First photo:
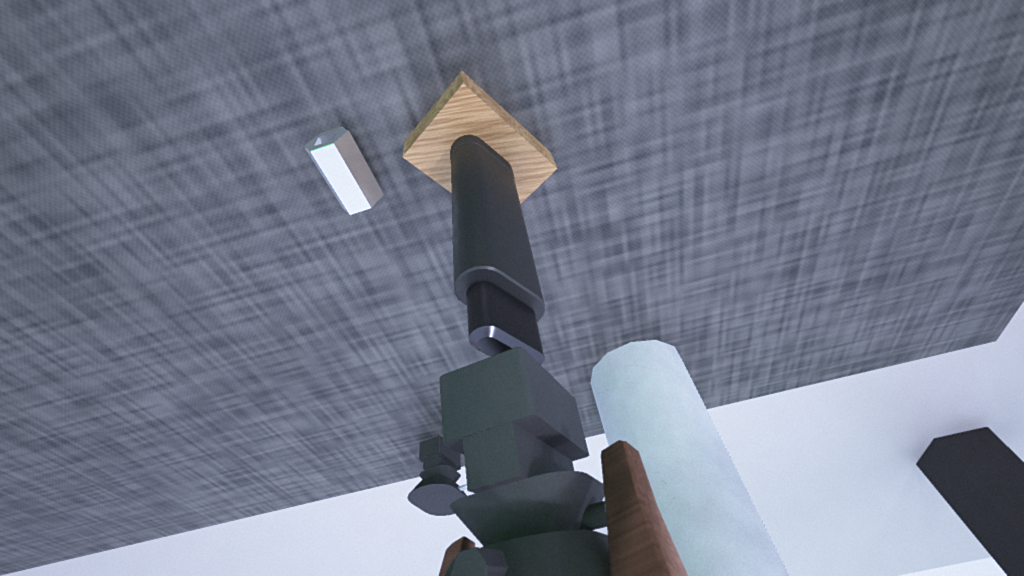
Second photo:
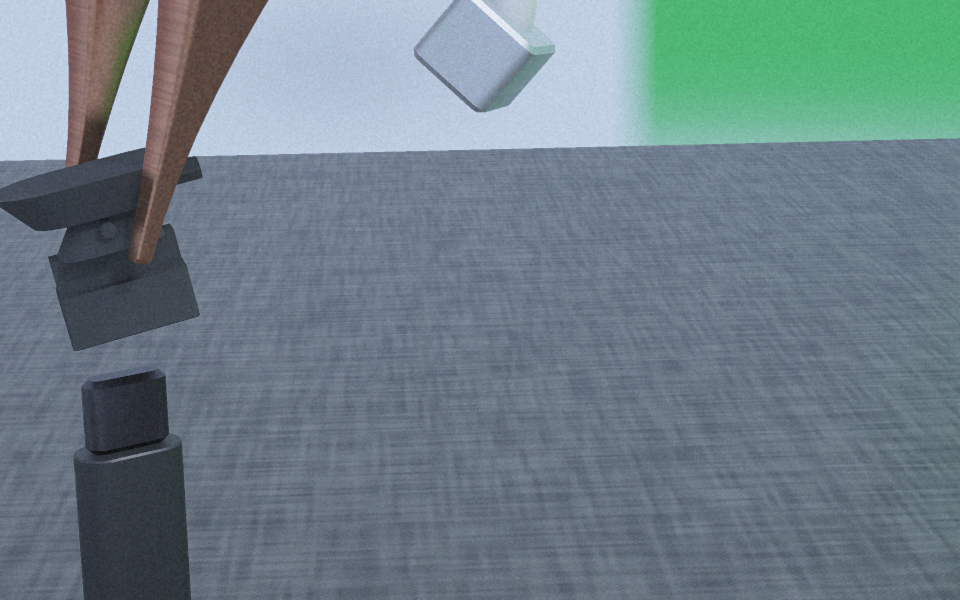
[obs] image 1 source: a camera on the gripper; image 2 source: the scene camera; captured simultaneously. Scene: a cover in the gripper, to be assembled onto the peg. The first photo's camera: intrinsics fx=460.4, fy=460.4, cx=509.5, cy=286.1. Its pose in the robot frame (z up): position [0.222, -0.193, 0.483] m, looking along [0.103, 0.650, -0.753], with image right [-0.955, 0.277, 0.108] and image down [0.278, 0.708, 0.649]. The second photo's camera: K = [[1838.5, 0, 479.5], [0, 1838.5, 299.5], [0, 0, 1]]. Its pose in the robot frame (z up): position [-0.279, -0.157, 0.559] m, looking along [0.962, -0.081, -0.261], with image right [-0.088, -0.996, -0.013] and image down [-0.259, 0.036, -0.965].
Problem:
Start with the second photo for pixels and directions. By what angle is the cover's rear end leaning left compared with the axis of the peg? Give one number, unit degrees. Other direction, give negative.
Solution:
12
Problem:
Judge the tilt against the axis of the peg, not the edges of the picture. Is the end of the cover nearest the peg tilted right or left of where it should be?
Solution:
right
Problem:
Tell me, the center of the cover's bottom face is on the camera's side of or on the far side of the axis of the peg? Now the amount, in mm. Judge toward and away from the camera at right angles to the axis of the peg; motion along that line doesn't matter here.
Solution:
Camera's side, 1.3 mm
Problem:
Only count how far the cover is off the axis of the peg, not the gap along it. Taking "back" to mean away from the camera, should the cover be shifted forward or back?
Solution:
back
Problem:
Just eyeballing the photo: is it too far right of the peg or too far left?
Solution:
It's too far right.
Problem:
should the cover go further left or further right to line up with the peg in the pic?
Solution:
further left
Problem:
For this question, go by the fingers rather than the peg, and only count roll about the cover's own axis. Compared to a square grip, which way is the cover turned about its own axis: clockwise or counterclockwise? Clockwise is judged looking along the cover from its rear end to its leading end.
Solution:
Clockwise
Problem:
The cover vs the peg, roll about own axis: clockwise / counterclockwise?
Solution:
Clockwise
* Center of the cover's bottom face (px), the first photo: x=513, y=388
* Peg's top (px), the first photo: x=508, y=356
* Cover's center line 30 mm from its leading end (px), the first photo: x=535, y=521
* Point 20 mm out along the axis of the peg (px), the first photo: x=517, y=418
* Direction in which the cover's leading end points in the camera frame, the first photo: [-0.15, -0.78, 0.60]
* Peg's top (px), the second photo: x=123, y=373
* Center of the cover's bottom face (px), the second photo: x=134, y=326
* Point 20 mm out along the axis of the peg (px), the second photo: x=118, y=307
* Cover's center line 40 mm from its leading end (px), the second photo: x=96, y=194
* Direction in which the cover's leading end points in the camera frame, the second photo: [0.22, 0.94, 0.26]
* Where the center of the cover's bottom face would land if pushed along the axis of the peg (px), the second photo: x=137, y=373
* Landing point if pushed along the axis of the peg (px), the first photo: x=507, y=345
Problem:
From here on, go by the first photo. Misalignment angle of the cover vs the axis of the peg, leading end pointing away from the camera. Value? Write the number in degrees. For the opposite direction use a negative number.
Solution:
-12
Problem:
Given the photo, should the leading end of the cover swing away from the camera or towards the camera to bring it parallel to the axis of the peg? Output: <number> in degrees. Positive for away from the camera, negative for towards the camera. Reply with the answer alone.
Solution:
12
